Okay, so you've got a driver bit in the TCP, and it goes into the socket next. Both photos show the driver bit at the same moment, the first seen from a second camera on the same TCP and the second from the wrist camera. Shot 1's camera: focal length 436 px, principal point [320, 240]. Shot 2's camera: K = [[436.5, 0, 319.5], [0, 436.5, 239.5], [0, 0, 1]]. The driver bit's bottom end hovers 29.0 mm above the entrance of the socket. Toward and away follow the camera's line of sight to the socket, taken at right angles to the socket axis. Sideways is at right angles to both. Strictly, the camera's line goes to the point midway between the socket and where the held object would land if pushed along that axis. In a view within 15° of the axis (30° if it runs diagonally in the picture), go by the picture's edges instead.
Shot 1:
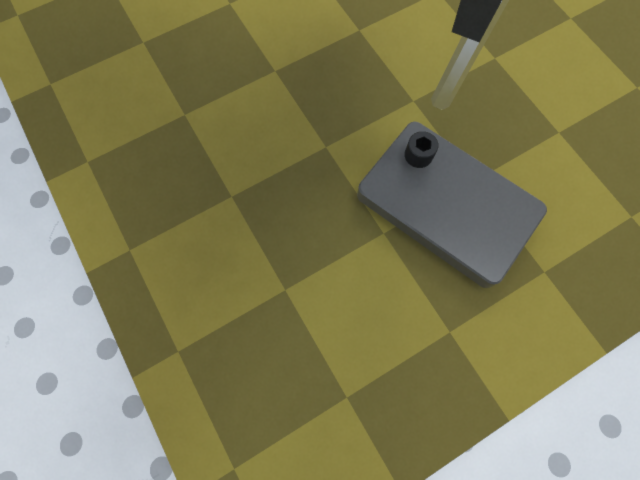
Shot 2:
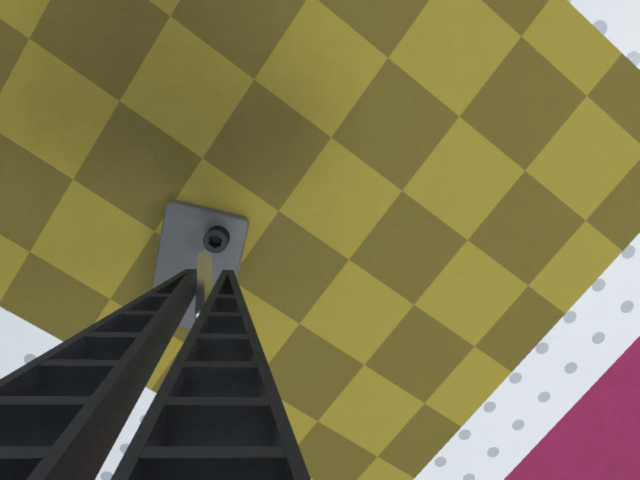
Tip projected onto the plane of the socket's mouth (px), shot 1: [422, 143]
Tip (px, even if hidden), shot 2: [204, 256]
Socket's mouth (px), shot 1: [423, 144]
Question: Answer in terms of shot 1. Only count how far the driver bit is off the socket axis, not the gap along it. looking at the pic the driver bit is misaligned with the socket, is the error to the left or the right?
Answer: to the left
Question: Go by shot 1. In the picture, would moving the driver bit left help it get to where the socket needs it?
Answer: No
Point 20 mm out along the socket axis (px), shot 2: [207, 252]
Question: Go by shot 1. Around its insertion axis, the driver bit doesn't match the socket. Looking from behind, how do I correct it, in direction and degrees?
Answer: Clockwise by 12.1°
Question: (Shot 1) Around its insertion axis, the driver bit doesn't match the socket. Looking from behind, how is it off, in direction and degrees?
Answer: Counter-clockwise by 12.1°
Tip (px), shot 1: [439, 103]
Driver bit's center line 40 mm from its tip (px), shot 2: [204, 292]
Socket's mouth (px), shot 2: [215, 241]
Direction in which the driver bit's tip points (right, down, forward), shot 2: [-0.24, -0.32, 0.92]
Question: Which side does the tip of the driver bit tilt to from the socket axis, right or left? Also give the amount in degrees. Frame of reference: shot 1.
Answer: Left, 3.6 deg
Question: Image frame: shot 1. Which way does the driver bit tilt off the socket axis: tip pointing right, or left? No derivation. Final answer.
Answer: Left
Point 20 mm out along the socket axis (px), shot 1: [435, 118]
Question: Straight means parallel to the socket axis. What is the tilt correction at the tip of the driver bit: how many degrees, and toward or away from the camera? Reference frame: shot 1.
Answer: 11.1° away from the camera
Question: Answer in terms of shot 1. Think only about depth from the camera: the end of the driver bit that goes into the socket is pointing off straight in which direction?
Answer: Toward the camera
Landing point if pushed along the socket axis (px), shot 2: [215, 240]
